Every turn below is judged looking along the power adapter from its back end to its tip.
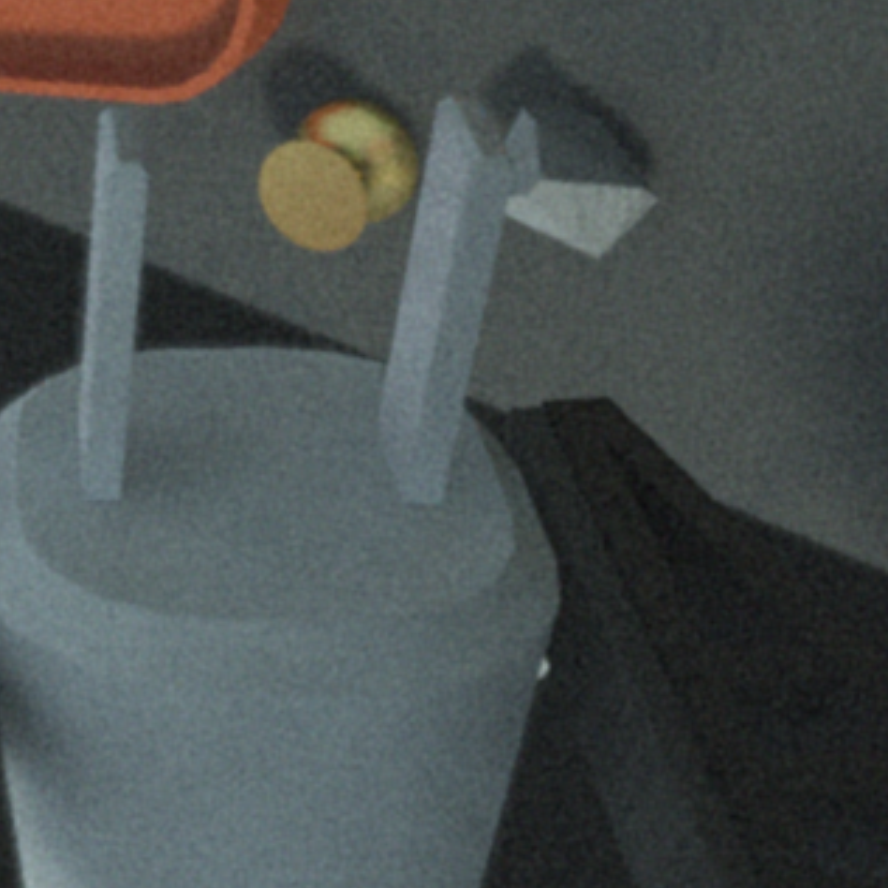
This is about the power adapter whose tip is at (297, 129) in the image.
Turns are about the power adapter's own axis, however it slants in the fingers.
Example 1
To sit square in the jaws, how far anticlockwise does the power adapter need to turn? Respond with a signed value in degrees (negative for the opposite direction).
-9

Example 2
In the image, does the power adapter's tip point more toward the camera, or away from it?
toward

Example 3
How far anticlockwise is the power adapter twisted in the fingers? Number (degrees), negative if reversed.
9
